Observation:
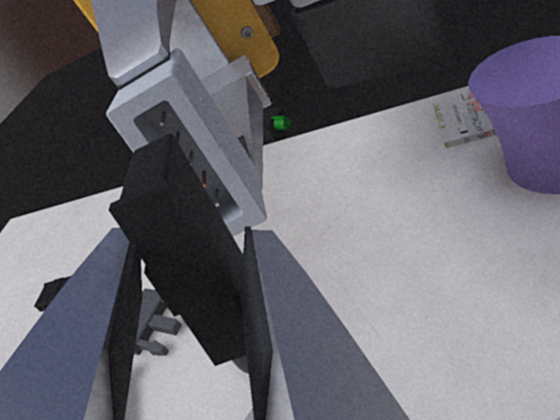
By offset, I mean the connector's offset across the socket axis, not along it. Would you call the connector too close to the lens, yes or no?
No

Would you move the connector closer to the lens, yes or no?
Yes

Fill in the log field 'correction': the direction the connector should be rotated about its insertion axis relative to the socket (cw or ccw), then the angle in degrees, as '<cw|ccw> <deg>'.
ccw 4

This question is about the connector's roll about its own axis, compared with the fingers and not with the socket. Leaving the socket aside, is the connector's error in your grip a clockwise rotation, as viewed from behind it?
No

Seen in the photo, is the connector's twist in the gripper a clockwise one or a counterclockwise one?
It's a counterclockwise twist.

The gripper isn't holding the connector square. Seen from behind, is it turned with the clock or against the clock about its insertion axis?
It's turned against the clock.

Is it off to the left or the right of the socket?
right
